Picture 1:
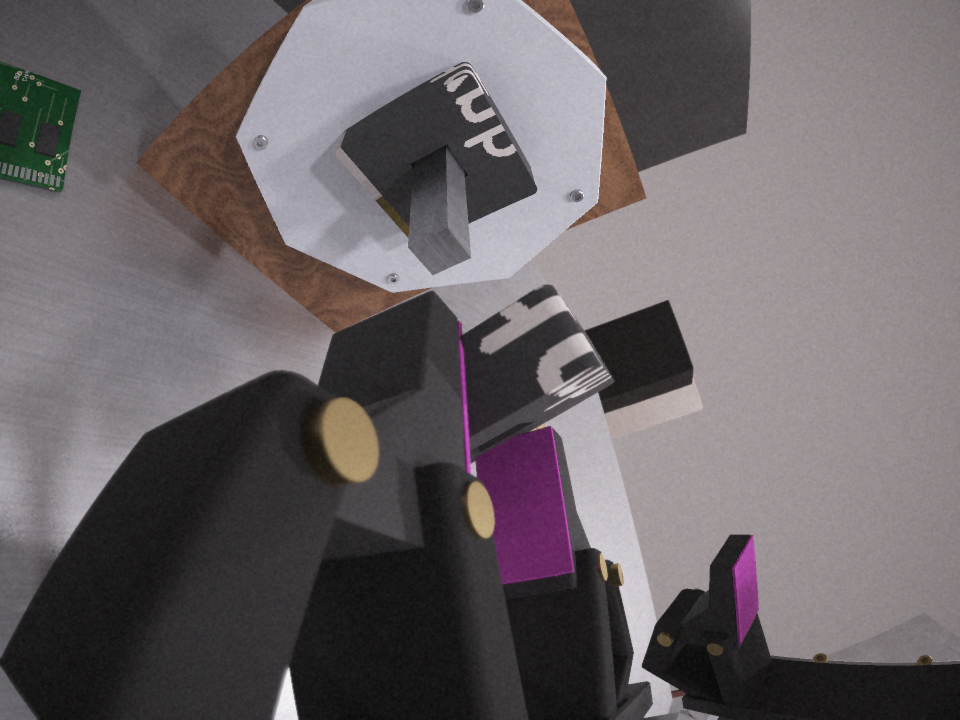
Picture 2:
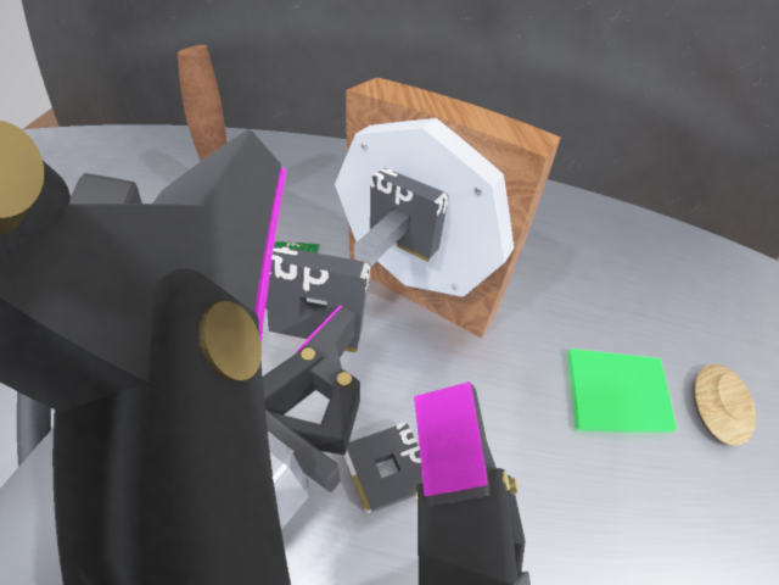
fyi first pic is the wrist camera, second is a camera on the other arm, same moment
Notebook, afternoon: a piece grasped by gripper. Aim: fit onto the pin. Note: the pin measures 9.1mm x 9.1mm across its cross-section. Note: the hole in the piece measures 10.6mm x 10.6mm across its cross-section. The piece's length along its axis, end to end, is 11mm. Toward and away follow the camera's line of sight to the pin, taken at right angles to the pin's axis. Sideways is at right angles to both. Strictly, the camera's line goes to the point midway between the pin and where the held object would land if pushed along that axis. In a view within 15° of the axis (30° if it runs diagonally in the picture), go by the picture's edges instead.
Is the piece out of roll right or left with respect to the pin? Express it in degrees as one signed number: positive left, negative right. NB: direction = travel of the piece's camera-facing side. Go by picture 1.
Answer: -1
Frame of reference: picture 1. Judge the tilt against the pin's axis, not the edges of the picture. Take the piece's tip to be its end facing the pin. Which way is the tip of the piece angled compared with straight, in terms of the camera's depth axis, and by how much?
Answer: Toward the camera, 18°
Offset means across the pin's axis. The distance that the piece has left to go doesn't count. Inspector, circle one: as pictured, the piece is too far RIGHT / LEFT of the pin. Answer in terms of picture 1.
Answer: Right
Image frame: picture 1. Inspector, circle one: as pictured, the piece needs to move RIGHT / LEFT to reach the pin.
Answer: Left
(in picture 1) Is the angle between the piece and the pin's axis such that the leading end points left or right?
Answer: left
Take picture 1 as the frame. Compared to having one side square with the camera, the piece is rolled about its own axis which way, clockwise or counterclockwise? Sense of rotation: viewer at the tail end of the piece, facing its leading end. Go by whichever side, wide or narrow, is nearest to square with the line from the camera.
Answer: counterclockwise
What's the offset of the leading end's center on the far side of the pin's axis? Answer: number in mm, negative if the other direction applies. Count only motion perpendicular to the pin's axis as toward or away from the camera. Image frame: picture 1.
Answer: -0.9
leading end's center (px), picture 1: [466, 378]
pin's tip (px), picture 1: [439, 252]
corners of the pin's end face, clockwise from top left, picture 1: [407, 247], [447, 227], [471, 258], [432, 275]
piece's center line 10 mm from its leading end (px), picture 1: [496, 436]
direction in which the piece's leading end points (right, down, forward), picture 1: [-0.46, -0.85, 0.25]
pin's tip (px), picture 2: [362, 255]
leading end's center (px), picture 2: [319, 293]
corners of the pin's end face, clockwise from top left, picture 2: [354, 244], [370, 252], [370, 267], [354, 258]
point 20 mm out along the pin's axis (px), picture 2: [334, 282]
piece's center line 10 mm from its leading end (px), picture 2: [313, 309]
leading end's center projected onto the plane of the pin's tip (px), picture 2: [364, 250]
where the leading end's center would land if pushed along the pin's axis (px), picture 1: [458, 248]
